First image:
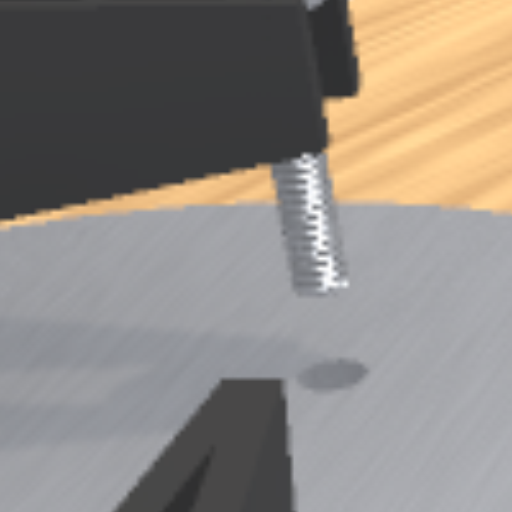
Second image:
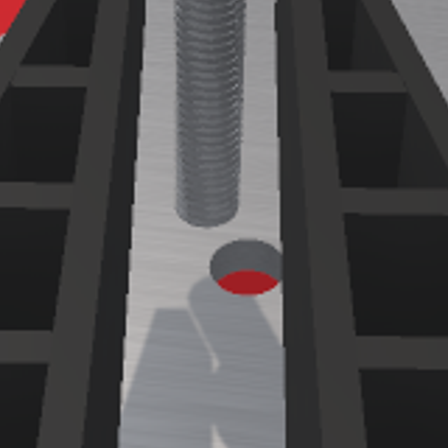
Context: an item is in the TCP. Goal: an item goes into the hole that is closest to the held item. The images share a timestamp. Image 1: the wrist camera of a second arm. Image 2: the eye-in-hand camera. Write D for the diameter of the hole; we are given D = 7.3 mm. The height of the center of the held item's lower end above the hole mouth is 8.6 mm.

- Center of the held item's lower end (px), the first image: [321, 284]
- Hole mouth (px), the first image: [332, 375]
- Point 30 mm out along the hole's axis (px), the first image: [284, 100]
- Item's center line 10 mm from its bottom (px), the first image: [305, 195]
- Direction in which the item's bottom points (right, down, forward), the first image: [0.09, 0.83, 0.55]
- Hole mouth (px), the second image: [247, 266]
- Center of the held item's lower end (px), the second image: [206, 206]
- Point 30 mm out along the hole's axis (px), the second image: [247, 13]
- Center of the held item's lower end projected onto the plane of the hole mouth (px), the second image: [208, 272]
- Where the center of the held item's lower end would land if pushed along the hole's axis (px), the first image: [334, 359]
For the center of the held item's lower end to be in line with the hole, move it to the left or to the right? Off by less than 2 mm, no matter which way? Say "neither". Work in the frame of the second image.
Right
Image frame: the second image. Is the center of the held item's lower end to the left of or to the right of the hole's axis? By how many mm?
3.7 mm left
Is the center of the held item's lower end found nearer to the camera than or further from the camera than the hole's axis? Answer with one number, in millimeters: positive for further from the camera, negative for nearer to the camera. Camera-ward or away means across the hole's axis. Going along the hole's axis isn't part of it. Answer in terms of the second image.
-0.7
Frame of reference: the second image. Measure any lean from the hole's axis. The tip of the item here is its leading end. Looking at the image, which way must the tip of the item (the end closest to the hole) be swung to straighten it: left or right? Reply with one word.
right
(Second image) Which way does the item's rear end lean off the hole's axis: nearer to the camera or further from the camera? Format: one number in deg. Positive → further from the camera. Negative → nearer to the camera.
0
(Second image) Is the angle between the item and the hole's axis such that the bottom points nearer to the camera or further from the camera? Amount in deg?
0°
